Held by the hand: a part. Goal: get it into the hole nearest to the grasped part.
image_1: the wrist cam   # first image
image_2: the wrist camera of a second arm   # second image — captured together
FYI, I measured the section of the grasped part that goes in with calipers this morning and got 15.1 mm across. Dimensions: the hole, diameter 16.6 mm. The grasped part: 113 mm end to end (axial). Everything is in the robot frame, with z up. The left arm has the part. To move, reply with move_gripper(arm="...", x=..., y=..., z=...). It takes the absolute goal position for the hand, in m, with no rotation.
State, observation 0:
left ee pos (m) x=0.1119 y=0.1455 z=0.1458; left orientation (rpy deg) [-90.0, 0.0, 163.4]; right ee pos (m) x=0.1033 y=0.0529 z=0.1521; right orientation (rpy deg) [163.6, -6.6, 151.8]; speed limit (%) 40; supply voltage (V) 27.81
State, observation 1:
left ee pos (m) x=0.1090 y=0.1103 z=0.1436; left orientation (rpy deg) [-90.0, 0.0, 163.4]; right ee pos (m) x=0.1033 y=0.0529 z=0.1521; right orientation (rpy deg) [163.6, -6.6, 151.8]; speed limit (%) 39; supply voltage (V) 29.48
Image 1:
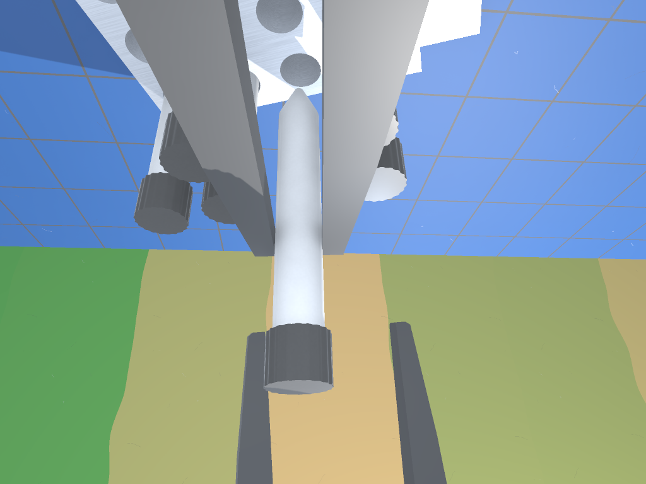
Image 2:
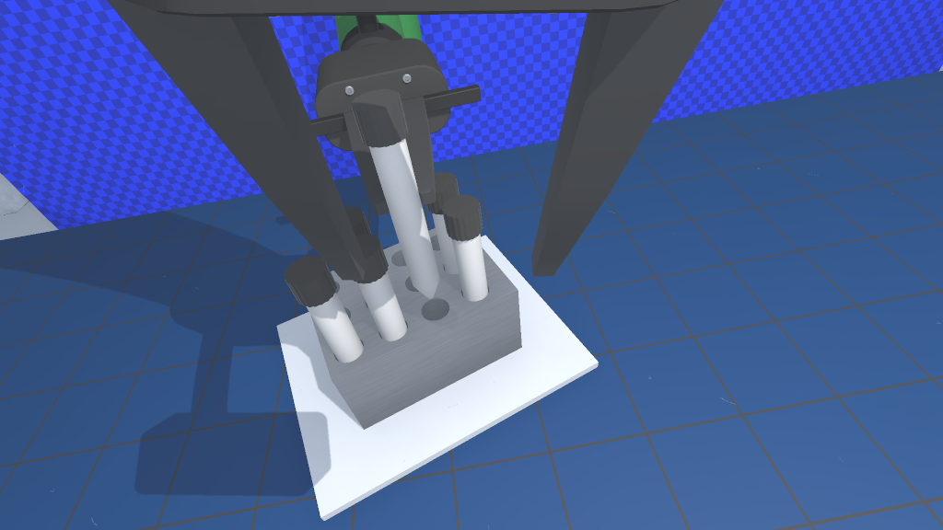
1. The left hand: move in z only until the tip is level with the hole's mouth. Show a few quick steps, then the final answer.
Now at x=0.1090 y=0.1103 z=0.1436
Move by x=0.0000 y=0.0000 z=-0.0119
x: 0.1090 + 0.0000 = 0.1090
y: 0.1103 + 0.0000 = 0.1103
z: 0.1436 - 0.0119 = 0.1317
So: move_gripper(arm="left", x=0.1090, y=0.1103, z=0.1317)
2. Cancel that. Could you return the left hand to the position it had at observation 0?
move_gripper(arm="left", x=0.1119, y=0.1455, z=0.1458)
